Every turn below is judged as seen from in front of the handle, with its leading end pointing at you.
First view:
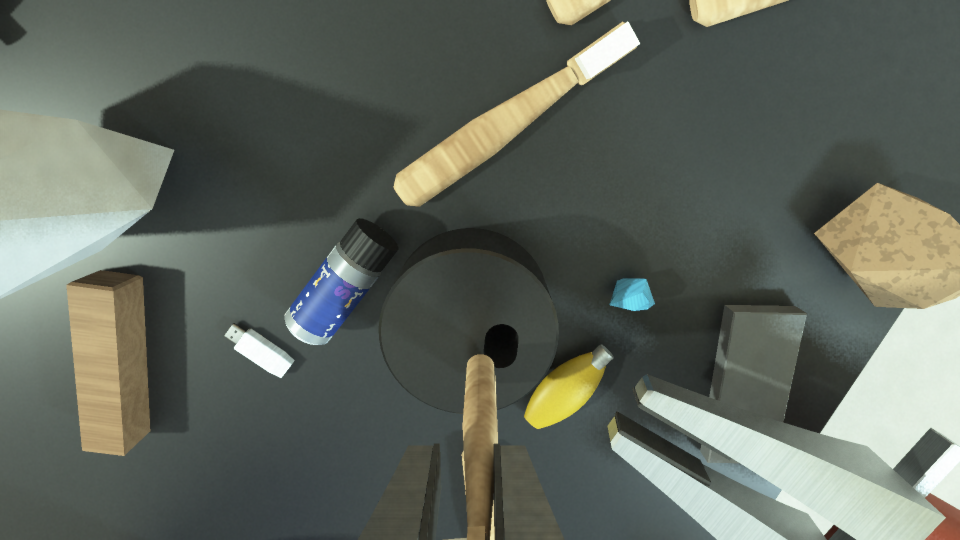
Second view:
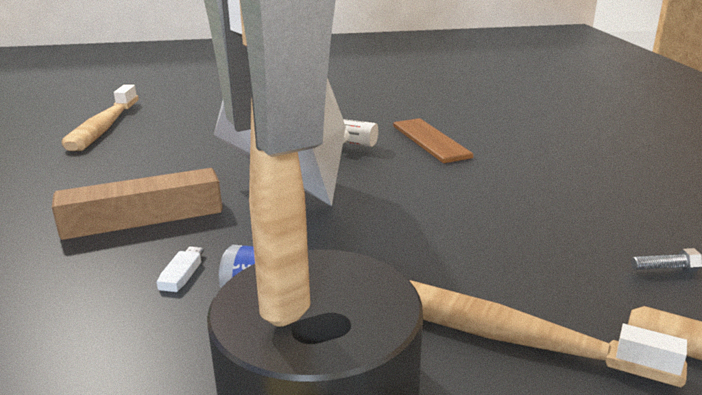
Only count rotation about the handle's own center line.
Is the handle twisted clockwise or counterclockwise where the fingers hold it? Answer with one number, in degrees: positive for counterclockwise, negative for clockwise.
-6
